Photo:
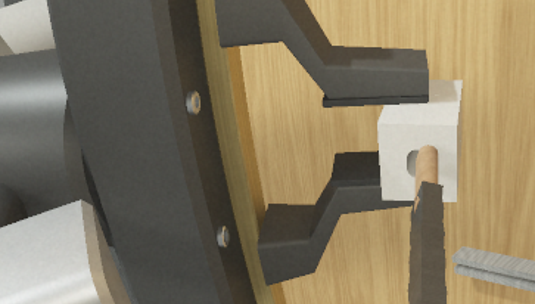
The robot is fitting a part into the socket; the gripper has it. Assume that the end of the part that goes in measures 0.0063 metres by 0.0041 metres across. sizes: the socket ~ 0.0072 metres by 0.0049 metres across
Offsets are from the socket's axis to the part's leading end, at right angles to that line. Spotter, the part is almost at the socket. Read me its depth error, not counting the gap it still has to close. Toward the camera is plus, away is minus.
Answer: +2.6 mm
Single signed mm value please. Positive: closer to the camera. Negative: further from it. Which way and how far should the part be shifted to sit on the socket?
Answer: -2.6
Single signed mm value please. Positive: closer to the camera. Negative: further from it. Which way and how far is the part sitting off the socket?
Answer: 2.6
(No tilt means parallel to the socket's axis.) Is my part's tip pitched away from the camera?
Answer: No.
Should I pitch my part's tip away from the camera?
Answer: Yes.
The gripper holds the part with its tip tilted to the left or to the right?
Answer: The tip is tilted to the left.
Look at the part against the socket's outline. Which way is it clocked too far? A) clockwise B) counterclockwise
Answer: A
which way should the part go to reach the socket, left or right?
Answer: left
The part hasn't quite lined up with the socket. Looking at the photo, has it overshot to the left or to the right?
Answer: It has overshot to the right.
